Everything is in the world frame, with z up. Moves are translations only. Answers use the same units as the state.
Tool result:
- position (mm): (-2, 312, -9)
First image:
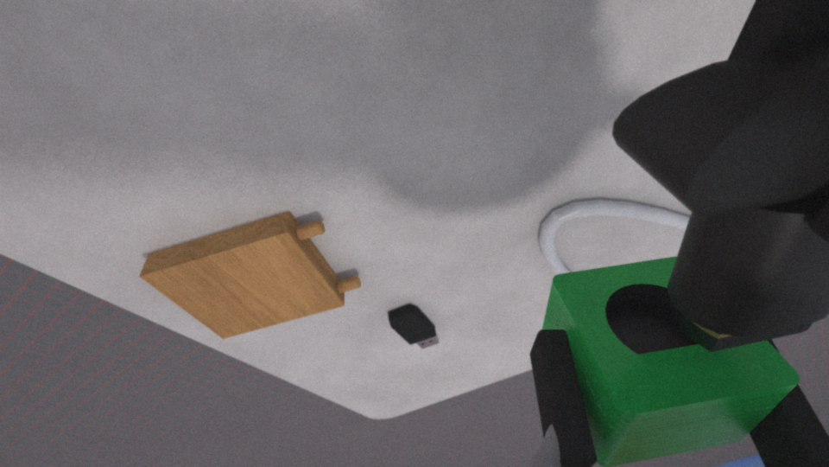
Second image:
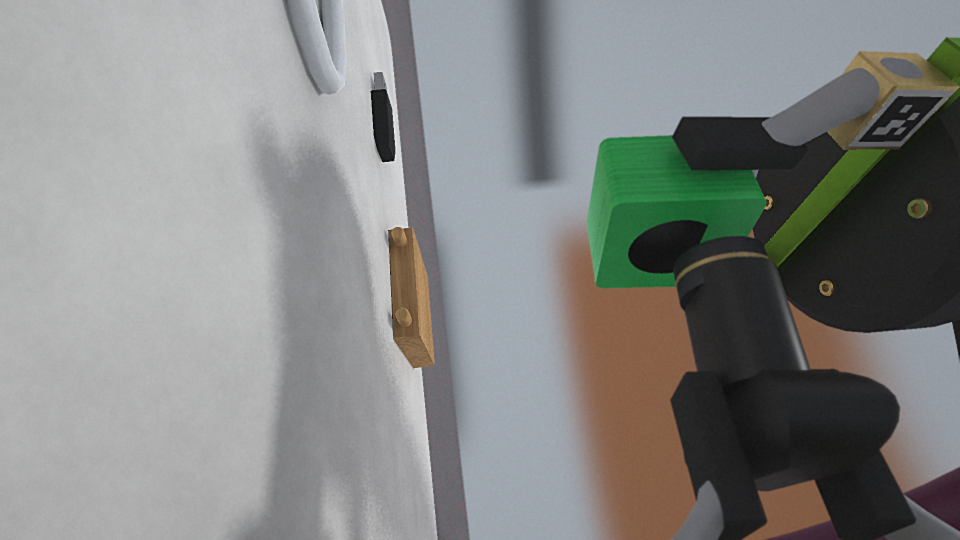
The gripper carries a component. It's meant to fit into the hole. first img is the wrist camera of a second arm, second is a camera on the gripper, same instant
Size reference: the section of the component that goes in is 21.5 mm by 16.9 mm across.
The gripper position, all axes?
(-2, 312, -9)
